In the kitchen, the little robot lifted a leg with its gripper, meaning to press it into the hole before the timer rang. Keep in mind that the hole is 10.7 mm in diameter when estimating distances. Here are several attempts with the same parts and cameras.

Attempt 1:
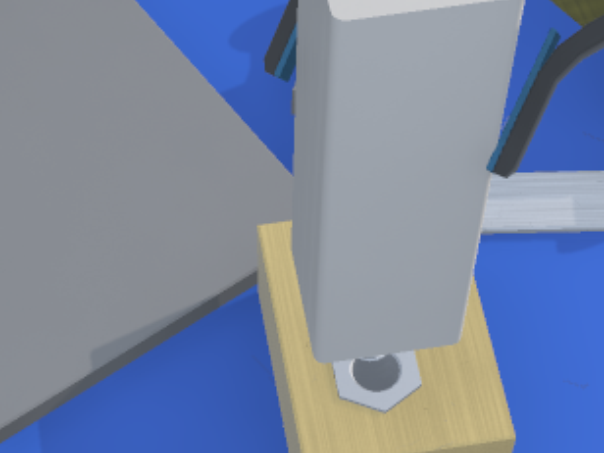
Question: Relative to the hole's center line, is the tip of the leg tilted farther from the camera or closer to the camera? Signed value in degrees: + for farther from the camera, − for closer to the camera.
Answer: 0.0

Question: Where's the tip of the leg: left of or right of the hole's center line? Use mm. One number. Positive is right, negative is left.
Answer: -2.0

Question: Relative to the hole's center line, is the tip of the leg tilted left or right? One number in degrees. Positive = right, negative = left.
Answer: 0.0

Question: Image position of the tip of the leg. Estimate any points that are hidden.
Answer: (369, 342)

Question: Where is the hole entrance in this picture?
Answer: (376, 369)

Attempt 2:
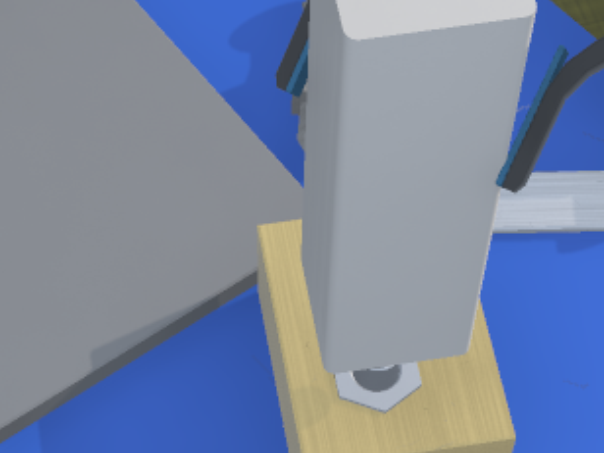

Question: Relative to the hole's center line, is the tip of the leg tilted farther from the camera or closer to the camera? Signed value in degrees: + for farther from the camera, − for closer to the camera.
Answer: 0.0

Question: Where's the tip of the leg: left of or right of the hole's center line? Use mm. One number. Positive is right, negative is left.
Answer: 0.1

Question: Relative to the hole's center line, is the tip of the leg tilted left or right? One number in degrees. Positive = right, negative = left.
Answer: 0.0

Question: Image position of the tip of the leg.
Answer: (378, 352)

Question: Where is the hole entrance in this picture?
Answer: (376, 369)

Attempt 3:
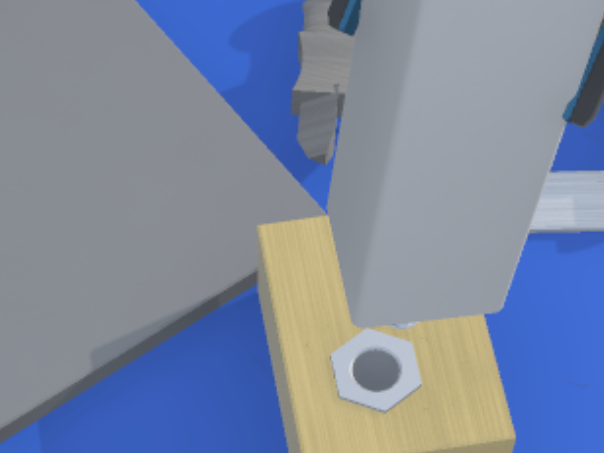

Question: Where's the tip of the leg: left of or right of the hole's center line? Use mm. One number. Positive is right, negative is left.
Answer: 3.6

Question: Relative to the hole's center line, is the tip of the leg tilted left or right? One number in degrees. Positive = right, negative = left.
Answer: -3.5

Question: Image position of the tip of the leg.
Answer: (399, 310)

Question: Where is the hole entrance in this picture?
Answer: (376, 369)

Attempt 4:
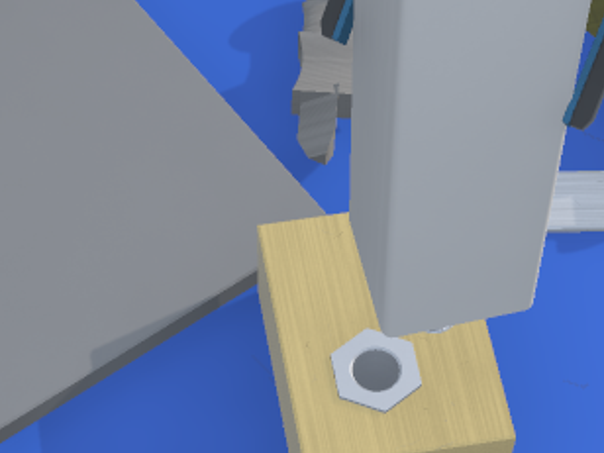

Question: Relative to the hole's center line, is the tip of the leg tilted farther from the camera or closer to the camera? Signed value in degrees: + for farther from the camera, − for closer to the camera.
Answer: 0.7

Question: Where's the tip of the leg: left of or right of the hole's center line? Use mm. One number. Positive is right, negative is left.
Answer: 10.8

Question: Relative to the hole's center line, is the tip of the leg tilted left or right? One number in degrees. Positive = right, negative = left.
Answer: 1.9

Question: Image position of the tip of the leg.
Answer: (433, 314)

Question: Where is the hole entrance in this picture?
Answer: (376, 369)

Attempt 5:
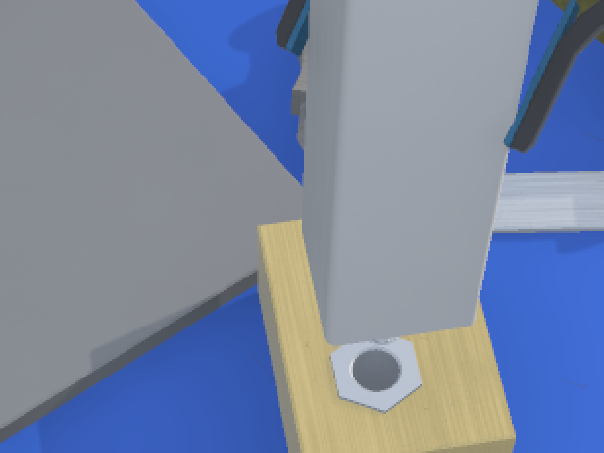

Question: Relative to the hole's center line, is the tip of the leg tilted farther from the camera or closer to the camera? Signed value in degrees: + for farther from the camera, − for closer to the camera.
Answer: 0.0

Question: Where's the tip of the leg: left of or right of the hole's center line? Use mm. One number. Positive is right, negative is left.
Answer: 0.0

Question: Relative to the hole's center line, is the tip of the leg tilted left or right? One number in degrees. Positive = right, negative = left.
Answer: 0.0

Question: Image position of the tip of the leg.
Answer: (380, 326)

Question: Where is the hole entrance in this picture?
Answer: (376, 369)
